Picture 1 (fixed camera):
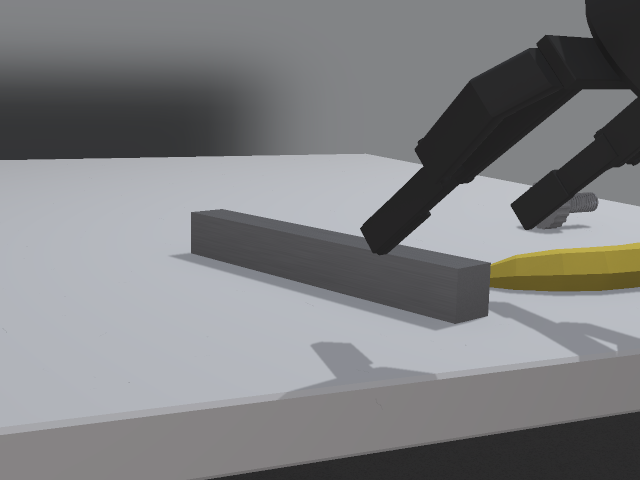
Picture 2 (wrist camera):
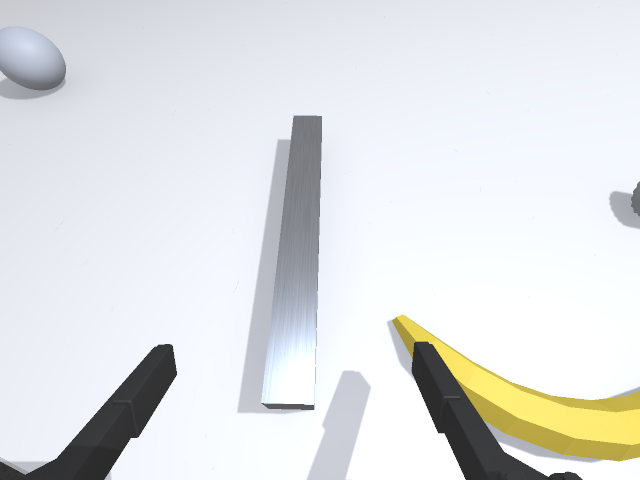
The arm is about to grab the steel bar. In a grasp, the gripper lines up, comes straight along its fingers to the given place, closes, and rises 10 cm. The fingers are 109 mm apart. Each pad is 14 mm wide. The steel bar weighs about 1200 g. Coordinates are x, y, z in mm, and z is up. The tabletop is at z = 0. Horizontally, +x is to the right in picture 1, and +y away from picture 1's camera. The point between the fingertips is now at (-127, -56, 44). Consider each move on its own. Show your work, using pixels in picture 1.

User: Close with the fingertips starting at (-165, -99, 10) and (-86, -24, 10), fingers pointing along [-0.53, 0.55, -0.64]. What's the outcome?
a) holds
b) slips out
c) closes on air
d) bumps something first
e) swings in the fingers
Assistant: Open fingertips: (380, 312) and (517, 280)
Their height above the table: 10 mm
Way in: clear.
The fingers overlap it by 21 mm from their tips.
Width at the pads: 25 mm
Once gripped, the pads press on it head-on.
Weight: about 1200 g
Center of mass: (320, 257)
That's more twist than the pads can resist.
Answer: e

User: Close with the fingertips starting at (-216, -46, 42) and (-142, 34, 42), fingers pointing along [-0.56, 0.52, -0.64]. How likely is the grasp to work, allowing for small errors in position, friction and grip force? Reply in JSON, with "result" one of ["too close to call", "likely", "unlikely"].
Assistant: Open fingertips: (275, 223) and (406, 204)
Their height above the table: 42 mm
Way in: clear.
Between the pads: nothing. They close 13 mm to the side of it.
Answer: {"result": "unlikely"}

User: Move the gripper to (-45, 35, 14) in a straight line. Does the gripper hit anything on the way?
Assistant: Path of the gripper's tip: (453, 227) to (566, 253)
Height above the table: 44 mm to 14 mm
After 45 mm, a finger hits the steel bar at (435, 264).
Answer: Yes.

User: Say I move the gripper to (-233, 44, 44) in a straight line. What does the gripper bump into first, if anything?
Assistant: Path of the gripper's tip: (453, 227) to (254, 197)
Height above the table: 44 mm to 44 mm
Nothing is in the way.
Answer: Nothing

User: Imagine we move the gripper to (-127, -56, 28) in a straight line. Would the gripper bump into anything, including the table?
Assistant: Path of the gripper's tip: (453, 227) to (452, 258)
Height above the table: 44 mm to 28 mm
Nothing is in the way.
Answer: No
